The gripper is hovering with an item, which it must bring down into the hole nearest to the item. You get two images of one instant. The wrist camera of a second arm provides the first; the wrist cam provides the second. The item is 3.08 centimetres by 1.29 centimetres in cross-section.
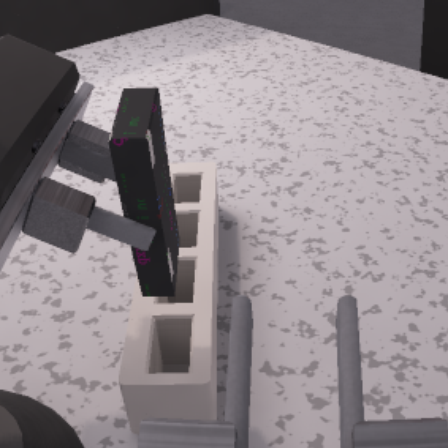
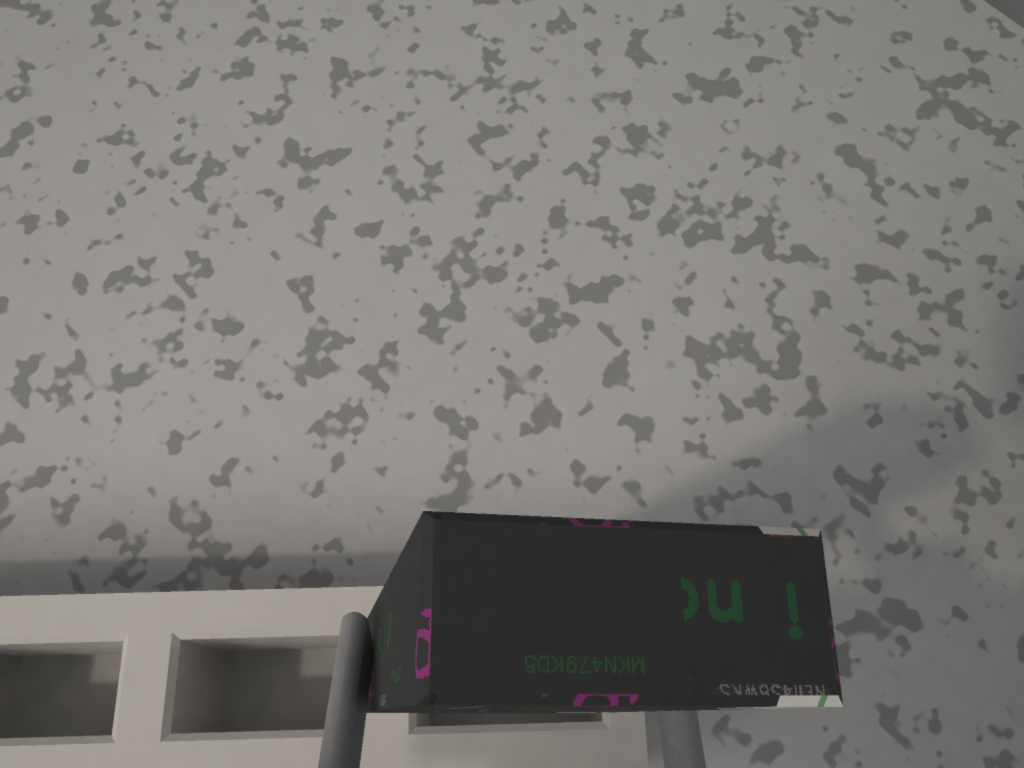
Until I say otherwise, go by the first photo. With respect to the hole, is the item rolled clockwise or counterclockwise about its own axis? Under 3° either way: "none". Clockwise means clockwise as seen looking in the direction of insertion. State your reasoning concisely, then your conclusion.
Across its bottom, its midline runs from (148, 268) to (175, 268)
Matched to the hole, that would run from (148, 268) to (175, 267)
So it's rolled about 2° clockwise
=> none
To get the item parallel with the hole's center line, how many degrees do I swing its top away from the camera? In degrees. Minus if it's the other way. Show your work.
If it were straight, the item would be seen about 54° from end-on
It's seen about 42° from end-on
Its top leans 54 - 42 = 12° closer to the camera, so its bottom points farther from the camera
=> 12
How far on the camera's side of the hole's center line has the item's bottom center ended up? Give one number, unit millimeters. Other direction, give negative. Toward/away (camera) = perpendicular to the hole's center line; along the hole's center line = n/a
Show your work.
Bottom at (161, 268), hole at (170, 342)
Gap along the axis ≈ 35.6 mm
Pushed straight in, it lands at (171, 333)
Its miss has a component of 9.5 px farther from the camera
Scale that way ≈ 1.52 px/mm
Offset = 9.5 / 1.52 = 6.2 mm
=> -6.2
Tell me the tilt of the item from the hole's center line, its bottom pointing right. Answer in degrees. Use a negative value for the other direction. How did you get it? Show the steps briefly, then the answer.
Bottom at (161, 268)
50 mm back along its center line: (144, 174)
If it were straight, that would be at (148, 159)
The difference has a component of 5.4 px left
At about 2.74 px/mm, that's 5.4 / 2.74 = 2.0 mm
Its top leans asin(2.0 / 50) = 2° that way, so its bottom points right
=> 2
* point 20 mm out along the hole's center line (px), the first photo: (165, 307)
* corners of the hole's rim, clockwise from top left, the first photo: (154, 317), (191, 316), (188, 370), (147, 371)
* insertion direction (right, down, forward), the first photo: [0.00, 0.91, 0.41]
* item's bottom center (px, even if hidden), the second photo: (465, 667)
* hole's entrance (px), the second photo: (508, 676)
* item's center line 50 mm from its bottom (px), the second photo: (545, 640)
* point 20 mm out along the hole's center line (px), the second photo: (507, 670)
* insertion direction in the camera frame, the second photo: [0.00, 0.36, 0.93]
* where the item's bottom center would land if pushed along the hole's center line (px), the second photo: (475, 678)
